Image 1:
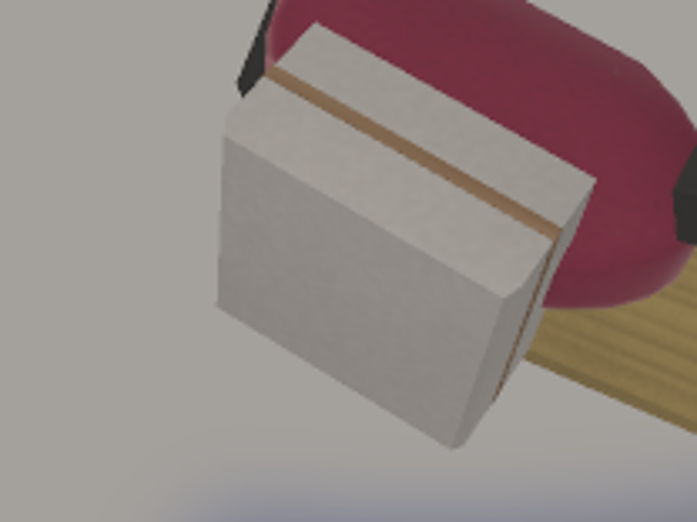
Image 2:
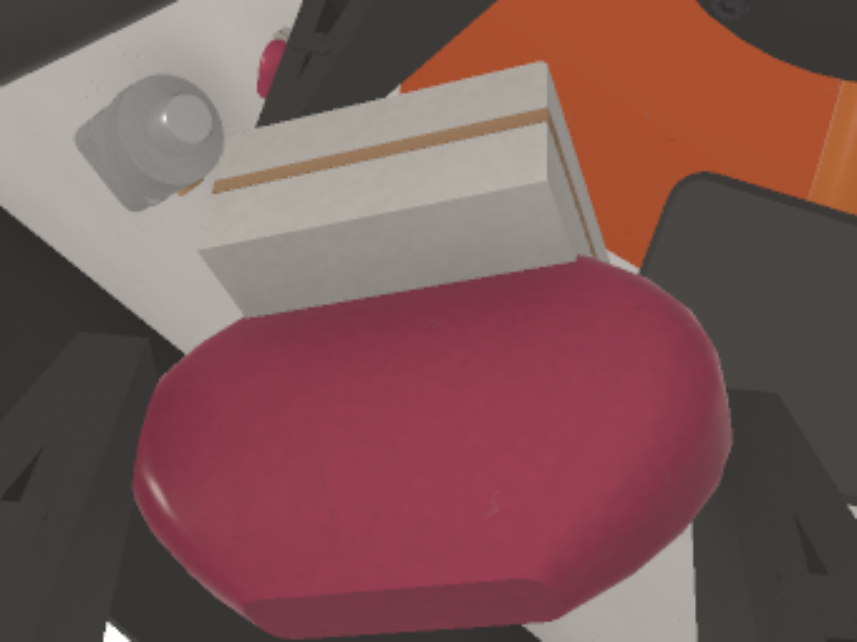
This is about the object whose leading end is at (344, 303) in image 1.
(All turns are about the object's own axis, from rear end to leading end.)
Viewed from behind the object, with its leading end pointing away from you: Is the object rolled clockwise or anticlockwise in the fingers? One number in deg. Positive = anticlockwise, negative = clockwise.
22
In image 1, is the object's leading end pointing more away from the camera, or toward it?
toward
